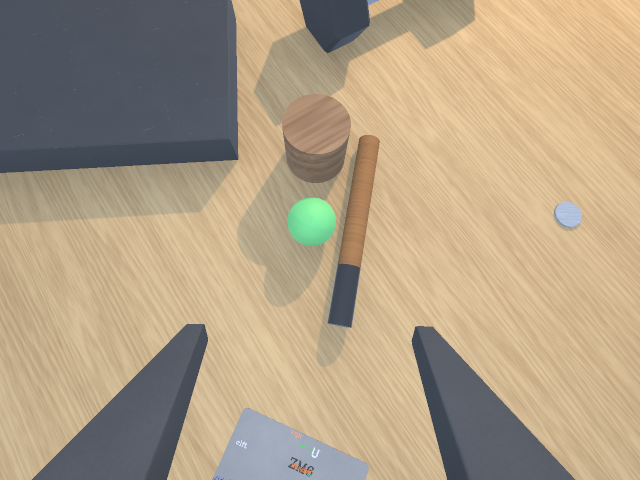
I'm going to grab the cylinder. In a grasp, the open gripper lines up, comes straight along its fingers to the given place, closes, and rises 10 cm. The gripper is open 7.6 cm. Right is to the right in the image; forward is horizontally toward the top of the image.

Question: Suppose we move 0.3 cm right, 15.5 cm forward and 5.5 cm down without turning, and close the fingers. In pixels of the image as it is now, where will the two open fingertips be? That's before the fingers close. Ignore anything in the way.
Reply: (257, 81) and (376, 84)

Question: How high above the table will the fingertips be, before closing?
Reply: 5.7 cm

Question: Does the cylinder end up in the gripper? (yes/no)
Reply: no

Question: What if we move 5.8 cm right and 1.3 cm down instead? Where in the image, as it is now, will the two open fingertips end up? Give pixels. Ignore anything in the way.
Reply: (359, 332) and (544, 333)

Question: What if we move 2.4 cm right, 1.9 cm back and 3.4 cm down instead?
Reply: (277, 376) and (446, 377)

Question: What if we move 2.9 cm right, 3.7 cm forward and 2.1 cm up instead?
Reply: (283, 218) and (506, 221)

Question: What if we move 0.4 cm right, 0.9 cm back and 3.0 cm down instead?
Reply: (233, 352) and (403, 353)

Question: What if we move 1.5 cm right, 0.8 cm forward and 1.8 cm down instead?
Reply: (256, 313) and (435, 315)

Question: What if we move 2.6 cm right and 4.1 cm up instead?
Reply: (261, 329) and (557, 332)

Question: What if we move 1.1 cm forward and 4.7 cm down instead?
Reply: (235, 311) and (385, 312)
